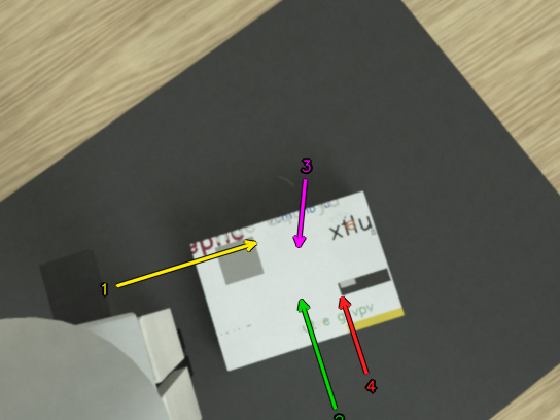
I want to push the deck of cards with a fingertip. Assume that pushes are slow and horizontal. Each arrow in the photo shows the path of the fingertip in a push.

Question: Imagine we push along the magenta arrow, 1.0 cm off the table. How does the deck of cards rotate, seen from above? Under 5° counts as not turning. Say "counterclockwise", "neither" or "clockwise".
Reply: neither
